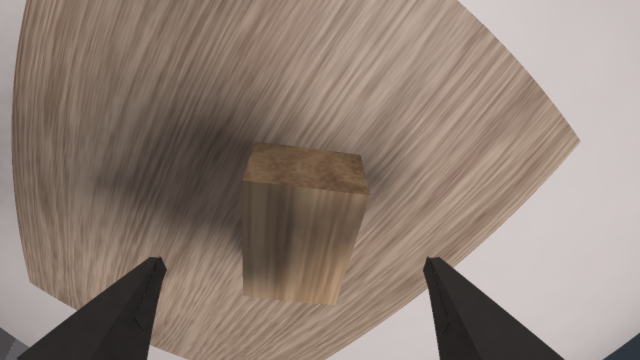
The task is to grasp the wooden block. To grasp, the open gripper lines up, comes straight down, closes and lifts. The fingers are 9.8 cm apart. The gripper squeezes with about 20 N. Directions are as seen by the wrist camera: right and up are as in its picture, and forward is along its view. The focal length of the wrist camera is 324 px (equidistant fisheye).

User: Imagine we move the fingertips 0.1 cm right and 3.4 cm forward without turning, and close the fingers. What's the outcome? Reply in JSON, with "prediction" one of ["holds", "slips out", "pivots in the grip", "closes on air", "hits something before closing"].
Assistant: {"prediction": "holds"}

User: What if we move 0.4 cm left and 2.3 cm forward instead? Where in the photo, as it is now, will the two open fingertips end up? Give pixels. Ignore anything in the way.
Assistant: [179, 250] and [400, 250]

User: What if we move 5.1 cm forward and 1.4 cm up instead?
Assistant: [206, 213] and [394, 212]
